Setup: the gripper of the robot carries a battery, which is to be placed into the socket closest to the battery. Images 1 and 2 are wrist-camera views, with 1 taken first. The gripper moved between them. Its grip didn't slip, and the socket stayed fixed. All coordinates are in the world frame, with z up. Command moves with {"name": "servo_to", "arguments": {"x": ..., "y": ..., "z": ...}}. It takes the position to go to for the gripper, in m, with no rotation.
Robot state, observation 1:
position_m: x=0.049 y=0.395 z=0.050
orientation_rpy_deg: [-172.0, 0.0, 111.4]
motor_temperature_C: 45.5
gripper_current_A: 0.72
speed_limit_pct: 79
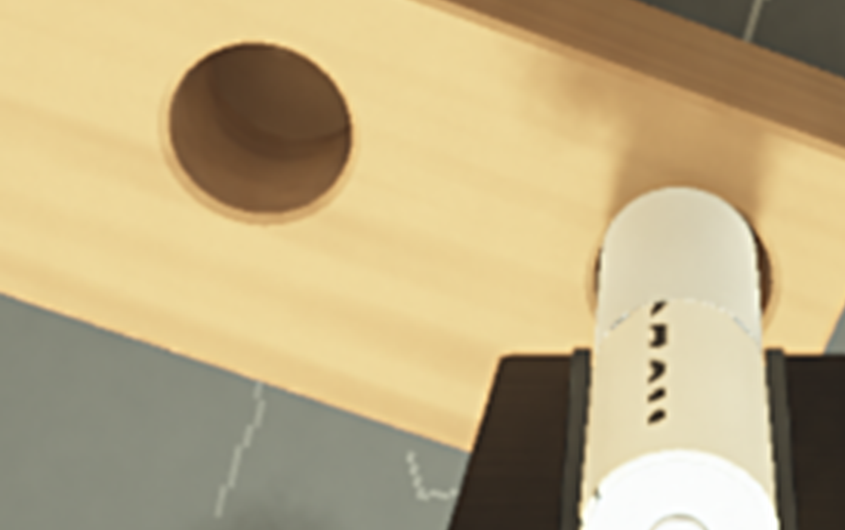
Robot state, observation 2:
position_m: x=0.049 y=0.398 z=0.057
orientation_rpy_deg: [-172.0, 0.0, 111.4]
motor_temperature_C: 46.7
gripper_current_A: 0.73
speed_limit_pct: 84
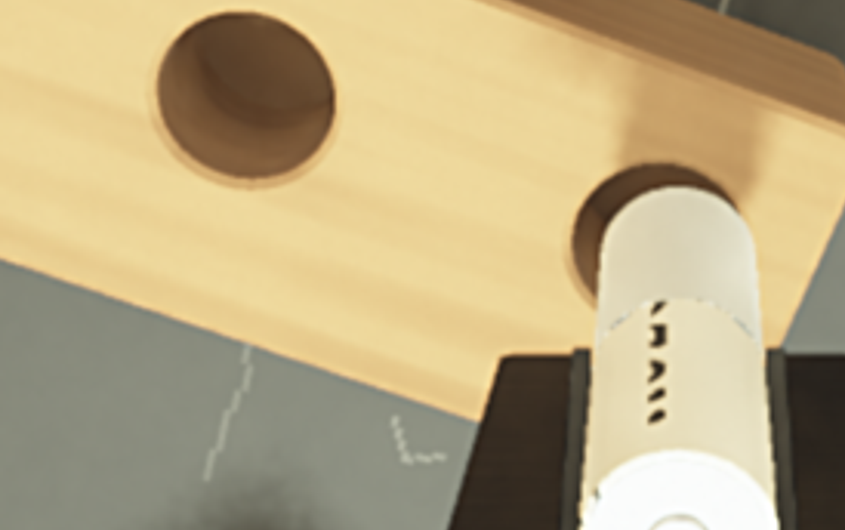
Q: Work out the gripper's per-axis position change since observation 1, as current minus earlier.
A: x=0.000 y=0.003 z=0.007
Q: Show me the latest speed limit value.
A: 84%
